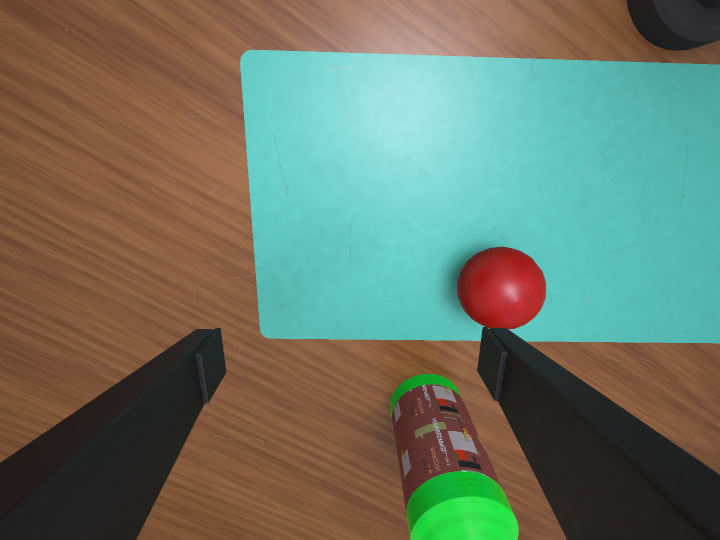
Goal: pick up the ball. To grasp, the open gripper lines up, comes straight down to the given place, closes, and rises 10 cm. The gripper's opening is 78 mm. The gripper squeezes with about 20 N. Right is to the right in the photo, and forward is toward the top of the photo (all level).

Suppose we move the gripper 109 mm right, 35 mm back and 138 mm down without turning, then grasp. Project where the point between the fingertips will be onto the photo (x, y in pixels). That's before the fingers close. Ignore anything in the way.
[504, 289]

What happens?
It's held firmly, and lifts cleanly.

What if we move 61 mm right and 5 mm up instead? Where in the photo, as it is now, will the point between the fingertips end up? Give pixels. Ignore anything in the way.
[559, 355]

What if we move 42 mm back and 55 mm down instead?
[353, 365]

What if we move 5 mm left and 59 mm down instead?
[342, 282]

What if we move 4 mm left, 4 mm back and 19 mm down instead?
[340, 331]

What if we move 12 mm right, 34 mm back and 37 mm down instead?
[380, 373]
